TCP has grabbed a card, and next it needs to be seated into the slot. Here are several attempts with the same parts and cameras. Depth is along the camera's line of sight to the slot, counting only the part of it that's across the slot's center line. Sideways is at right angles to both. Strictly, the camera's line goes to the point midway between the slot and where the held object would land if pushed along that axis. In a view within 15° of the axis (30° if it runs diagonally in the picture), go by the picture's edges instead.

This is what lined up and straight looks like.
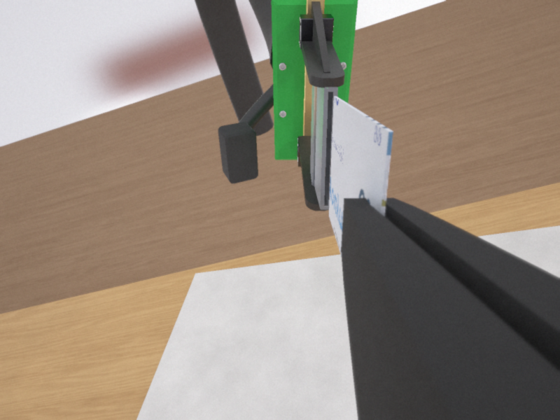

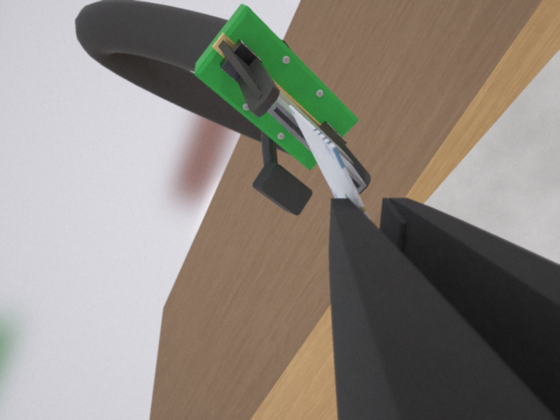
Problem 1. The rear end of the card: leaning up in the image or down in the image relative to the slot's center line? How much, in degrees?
0°
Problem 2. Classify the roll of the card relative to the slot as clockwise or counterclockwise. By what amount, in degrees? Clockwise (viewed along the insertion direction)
Clockwise, 20°
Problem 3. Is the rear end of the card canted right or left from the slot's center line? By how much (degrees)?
Right, 5°
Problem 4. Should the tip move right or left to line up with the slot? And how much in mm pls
Right, 1.5 mm
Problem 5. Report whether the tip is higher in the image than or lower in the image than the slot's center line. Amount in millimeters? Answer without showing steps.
Lower, 2.4 mm
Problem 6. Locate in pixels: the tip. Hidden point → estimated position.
(317, 160)
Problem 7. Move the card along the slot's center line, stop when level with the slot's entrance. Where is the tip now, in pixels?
(315, 155)
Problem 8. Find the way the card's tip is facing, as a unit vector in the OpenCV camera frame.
[-0.08, -0.36, 0.93]

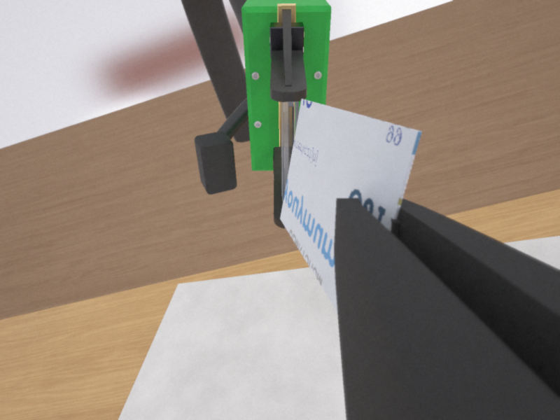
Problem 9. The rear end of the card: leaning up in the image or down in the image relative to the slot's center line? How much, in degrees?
0°
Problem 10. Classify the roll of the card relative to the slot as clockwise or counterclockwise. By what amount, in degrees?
Clockwise, 10°
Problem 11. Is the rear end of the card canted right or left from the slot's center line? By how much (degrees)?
Right, 14°
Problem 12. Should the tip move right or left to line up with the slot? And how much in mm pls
Right, 0.3 mm
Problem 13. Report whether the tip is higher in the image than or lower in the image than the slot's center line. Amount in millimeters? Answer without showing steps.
Higher, 4.4 mm
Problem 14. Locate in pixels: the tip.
(291, 162)
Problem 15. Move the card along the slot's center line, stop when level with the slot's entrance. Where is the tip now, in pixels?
(290, 159)
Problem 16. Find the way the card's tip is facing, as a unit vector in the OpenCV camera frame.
[-0.23, -0.35, 0.91]

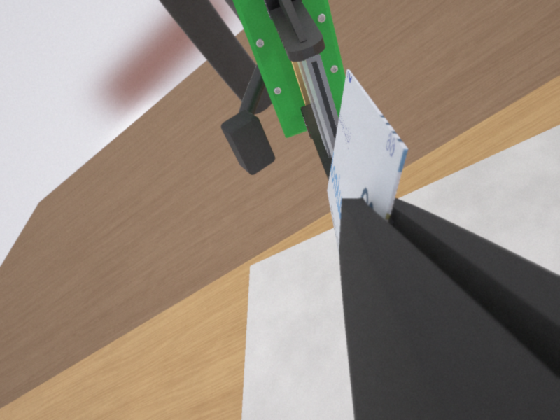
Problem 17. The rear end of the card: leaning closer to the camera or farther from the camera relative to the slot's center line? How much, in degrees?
Farther, 1°
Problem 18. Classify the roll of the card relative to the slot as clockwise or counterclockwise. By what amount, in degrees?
Clockwise, 25°
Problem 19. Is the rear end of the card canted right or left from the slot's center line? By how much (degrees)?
Left, 4°
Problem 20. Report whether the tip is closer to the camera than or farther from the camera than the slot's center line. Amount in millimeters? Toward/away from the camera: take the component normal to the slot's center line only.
Farther, 3.0 mm
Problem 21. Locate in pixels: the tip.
(337, 135)
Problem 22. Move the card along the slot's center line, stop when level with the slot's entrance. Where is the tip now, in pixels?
(334, 131)
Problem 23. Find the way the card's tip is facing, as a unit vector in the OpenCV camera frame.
[0.03, -0.51, 0.86]

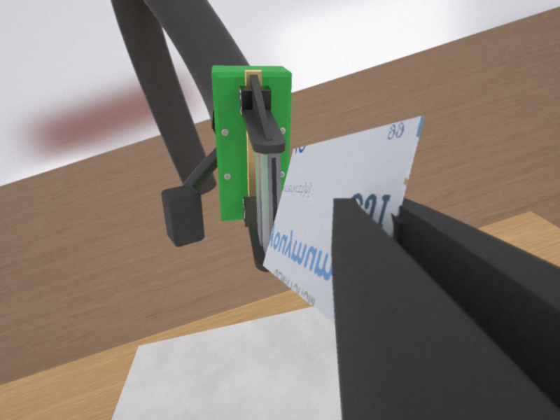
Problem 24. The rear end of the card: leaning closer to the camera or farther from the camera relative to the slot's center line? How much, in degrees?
Closer, 3°
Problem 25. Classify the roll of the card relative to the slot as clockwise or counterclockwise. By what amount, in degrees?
Clockwise, 19°
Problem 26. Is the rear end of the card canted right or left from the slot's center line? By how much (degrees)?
Right, 12°
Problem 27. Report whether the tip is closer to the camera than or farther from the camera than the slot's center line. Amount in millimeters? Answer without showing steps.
Closer, 6.1 mm
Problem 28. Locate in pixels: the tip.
(279, 207)
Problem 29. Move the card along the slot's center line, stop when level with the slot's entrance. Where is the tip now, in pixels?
(274, 200)
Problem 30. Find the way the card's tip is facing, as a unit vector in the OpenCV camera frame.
[-0.30, -0.07, 0.95]

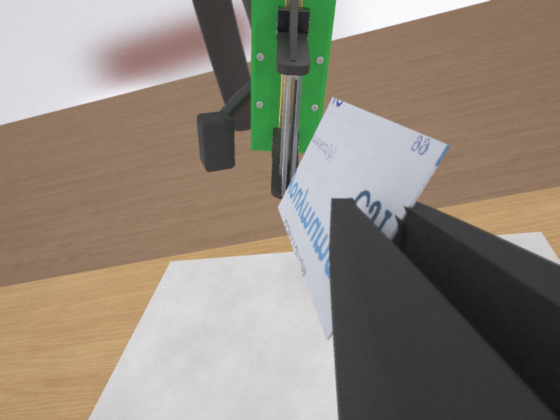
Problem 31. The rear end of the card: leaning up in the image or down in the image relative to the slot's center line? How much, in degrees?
Down, 2°
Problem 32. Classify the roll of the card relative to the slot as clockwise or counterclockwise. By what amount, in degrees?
Clockwise, 22°
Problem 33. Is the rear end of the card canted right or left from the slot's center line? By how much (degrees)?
Right, 9°
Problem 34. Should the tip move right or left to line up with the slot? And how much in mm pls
Left, 5.6 mm
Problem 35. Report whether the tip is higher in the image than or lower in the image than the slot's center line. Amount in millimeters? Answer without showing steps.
Lower, 2.9 mm
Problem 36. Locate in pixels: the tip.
(304, 155)
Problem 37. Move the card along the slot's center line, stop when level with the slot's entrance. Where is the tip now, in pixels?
(302, 145)
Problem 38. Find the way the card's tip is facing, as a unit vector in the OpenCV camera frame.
[-0.15, -0.39, 0.91]

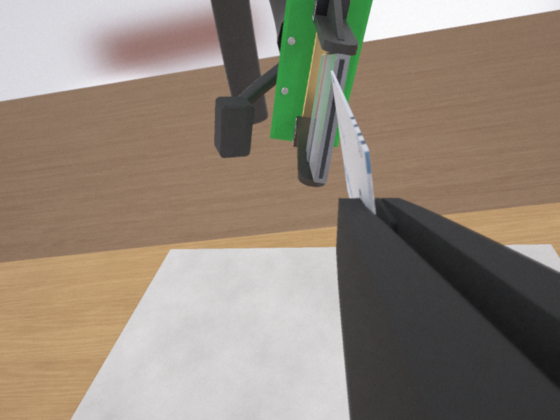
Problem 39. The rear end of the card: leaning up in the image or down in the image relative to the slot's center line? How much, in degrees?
Down, 9°
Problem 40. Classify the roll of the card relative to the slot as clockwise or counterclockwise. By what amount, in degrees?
Counterclockwise, 20°
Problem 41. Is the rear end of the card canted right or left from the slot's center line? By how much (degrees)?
Left, 2°
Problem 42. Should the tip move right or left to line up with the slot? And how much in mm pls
Left, 2.5 mm
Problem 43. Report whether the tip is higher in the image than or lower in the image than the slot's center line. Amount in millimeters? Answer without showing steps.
Lower, 3.1 mm
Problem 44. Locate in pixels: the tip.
(340, 135)
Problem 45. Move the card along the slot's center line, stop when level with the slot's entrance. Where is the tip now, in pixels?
(335, 129)
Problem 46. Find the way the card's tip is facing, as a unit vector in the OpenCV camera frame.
[0.04, -0.51, 0.86]

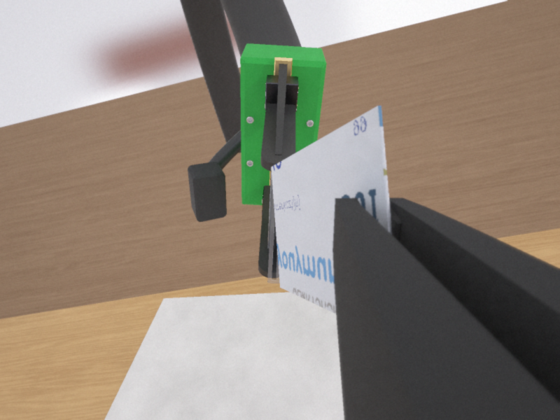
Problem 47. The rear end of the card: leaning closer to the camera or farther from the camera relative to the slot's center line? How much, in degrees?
Closer, 26°
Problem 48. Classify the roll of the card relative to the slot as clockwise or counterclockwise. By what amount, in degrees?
Counterclockwise, 4°
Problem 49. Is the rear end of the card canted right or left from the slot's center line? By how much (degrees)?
Right, 17°
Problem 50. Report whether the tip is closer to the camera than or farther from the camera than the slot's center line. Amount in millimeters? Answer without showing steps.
Closer, 7.2 mm
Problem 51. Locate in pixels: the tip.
(276, 226)
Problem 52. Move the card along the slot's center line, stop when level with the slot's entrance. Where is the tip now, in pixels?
(276, 217)
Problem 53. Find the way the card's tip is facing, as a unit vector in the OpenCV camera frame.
[-0.31, 0.05, 0.95]
